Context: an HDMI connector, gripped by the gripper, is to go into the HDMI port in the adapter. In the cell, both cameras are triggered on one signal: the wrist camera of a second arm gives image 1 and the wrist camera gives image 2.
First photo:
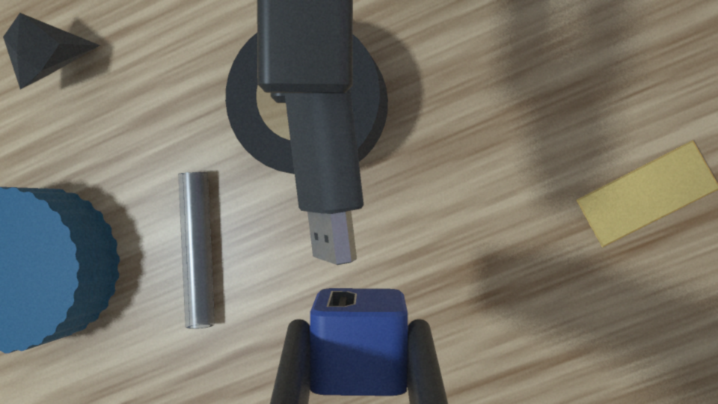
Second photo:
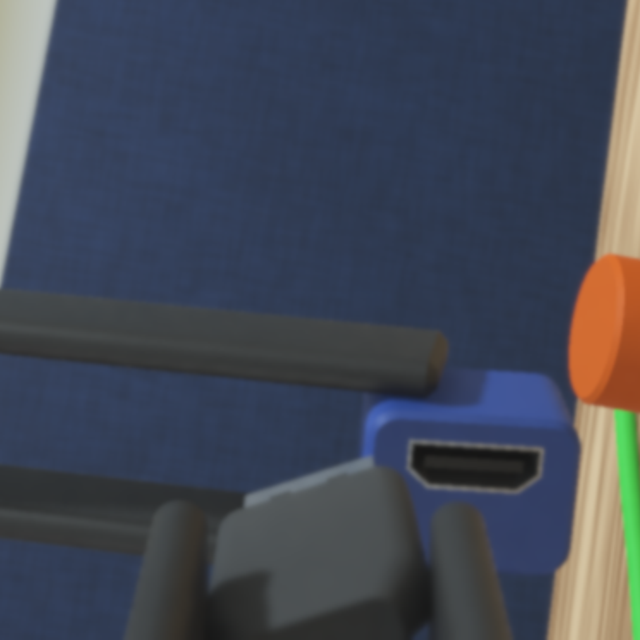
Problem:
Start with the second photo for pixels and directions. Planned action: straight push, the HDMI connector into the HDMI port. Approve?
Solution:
No. Swing the HDMI connector's rear end 7° away from the viewer, pivoting on its leading end. Roll it 22° clockwise, as seen from its rear end. Move the HDMI connector 17.6 mm to the right and 3.7 mm away from the viewer. Then push it straight in.
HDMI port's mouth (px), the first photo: (342, 298)
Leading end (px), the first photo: (336, 259)
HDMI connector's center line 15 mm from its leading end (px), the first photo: (326, 176)
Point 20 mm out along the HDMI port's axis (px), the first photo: (342, 202)
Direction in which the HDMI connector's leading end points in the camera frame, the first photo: [0.12, 0.99, 0.07]
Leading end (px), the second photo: (315, 494)
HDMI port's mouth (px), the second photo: (474, 467)
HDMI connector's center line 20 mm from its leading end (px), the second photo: (317, 558)
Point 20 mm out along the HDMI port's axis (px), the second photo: (493, 546)
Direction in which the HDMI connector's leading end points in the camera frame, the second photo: [-0.01, -0.10, 1.00]
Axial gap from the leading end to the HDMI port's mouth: 11.0 mm
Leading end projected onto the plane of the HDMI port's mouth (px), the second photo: (315, 454)
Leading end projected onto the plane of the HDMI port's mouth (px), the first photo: (335, 319)
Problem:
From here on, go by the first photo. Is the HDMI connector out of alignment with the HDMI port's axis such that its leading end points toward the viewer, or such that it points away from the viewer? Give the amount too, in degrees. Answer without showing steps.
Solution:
1° toward
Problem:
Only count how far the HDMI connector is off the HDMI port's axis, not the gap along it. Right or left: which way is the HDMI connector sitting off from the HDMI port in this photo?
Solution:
left
